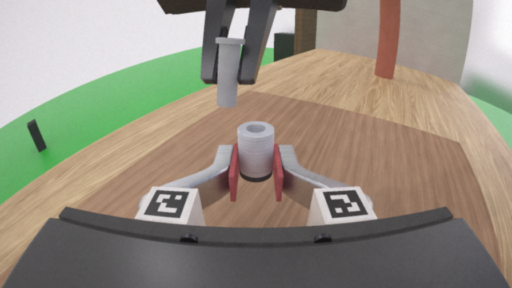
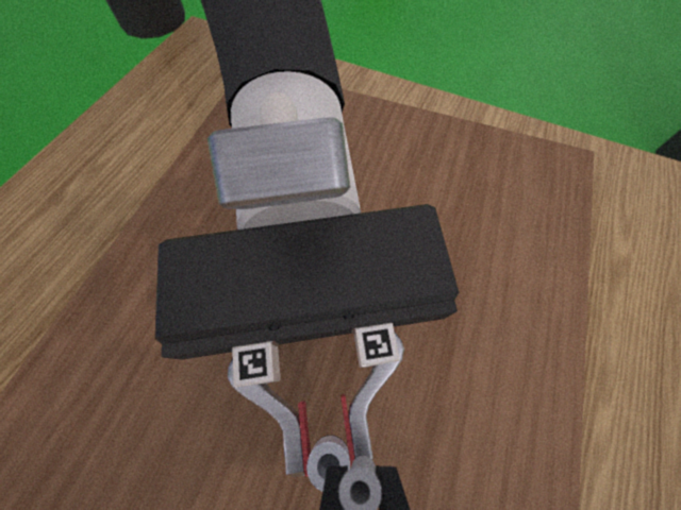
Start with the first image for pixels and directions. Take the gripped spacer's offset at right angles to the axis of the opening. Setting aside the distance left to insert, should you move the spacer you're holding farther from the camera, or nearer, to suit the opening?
Nearer
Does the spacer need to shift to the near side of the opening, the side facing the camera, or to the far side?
near
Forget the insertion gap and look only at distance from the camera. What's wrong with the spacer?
Too far from the camera.
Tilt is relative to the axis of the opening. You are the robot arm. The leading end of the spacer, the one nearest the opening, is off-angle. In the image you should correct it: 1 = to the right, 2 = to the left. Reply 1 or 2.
1
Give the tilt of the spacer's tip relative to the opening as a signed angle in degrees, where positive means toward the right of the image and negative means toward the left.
-6°
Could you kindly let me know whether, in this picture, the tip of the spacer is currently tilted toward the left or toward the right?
The tip is tilted toward the left.
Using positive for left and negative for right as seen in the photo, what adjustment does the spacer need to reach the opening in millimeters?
-12.5 mm
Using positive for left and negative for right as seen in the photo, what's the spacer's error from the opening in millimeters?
+12.5 mm
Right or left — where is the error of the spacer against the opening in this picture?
Left
